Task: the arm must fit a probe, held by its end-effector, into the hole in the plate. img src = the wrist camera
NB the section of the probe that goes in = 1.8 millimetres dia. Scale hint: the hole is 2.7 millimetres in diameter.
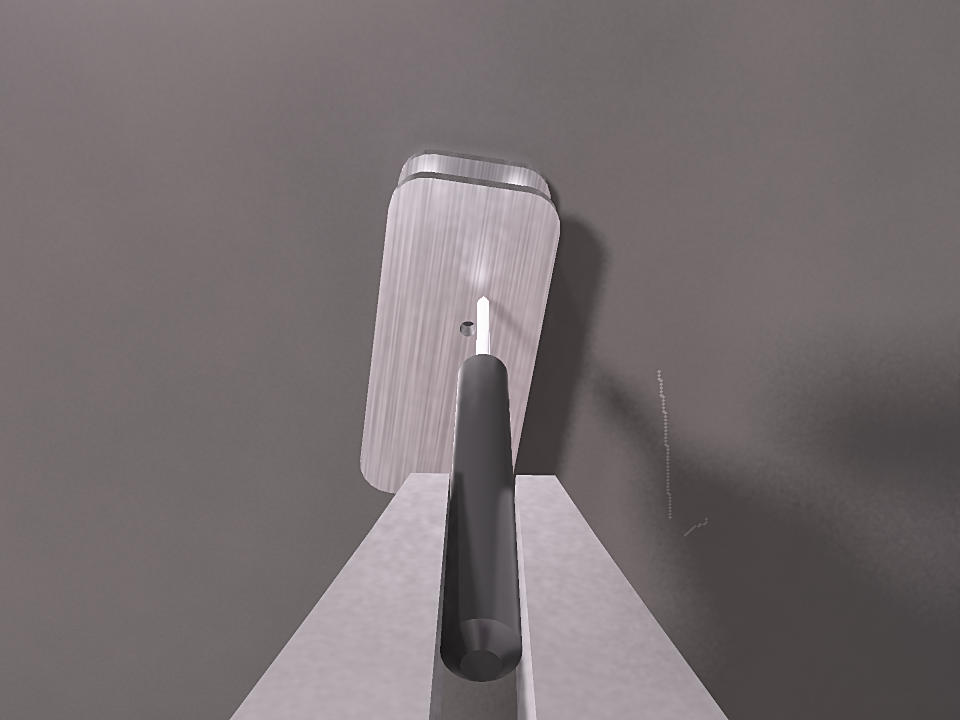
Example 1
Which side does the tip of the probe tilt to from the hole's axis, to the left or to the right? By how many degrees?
1 degree right

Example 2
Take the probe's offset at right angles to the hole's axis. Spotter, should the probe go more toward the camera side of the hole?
No

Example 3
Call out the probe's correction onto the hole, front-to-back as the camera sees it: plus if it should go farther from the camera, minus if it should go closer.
+6.2 mm

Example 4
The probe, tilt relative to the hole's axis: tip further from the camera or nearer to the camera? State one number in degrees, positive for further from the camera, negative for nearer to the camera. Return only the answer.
-1

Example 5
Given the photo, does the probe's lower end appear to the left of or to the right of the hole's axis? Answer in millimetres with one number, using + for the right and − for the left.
2.5

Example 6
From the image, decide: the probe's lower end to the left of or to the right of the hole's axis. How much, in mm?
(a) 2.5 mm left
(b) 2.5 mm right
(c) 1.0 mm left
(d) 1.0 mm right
b

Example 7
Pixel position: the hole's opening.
x=467, y=328

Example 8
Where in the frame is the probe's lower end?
x=483, y=297

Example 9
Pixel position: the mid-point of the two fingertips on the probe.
x=481, y=512

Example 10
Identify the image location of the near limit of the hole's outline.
x=467, y=321

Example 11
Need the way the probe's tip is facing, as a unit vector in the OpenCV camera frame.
[0.01, -0.42, 0.91]

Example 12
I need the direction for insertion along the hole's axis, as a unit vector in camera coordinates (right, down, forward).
[-0.01, -0.40, 0.91]

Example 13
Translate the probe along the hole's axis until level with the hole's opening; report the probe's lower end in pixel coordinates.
x=483, y=293

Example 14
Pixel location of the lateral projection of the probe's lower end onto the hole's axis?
x=467, y=333

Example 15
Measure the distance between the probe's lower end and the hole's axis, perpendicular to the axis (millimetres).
6.7
